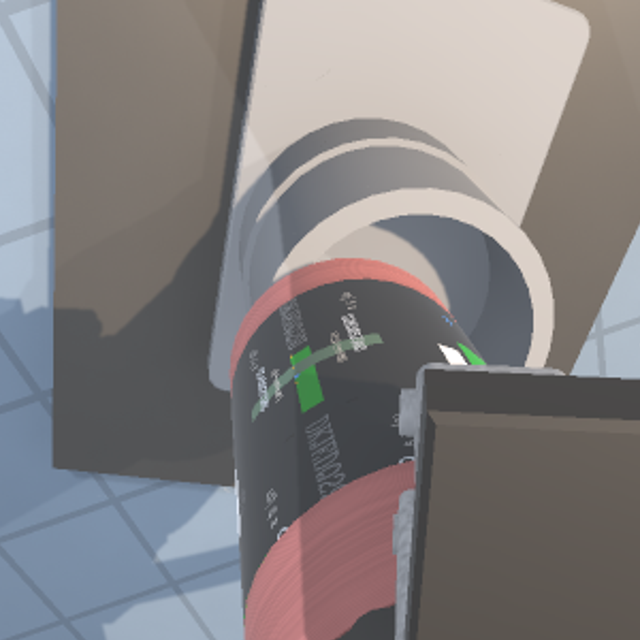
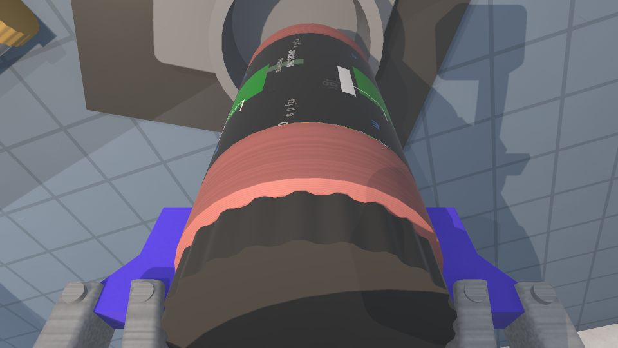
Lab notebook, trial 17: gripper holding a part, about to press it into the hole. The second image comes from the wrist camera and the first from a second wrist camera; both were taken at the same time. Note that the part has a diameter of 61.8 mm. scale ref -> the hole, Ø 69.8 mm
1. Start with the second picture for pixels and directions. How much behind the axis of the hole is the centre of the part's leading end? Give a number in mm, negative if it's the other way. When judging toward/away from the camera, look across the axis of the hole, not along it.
17.8
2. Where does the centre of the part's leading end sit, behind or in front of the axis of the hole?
behind
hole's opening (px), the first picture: (410, 347)
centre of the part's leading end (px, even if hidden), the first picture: (347, 371)
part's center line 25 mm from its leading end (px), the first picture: (363, 416)
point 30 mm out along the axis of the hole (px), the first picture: (437, 403)
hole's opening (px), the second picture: (296, 51)
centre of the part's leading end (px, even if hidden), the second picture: (308, 88)
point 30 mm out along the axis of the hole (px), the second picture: (298, 75)
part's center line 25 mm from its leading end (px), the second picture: (308, 110)
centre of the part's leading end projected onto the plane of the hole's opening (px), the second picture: (308, 86)
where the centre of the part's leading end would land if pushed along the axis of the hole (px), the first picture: (346, 368)
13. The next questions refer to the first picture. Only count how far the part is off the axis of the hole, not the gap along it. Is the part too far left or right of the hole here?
left
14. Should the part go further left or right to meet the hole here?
right
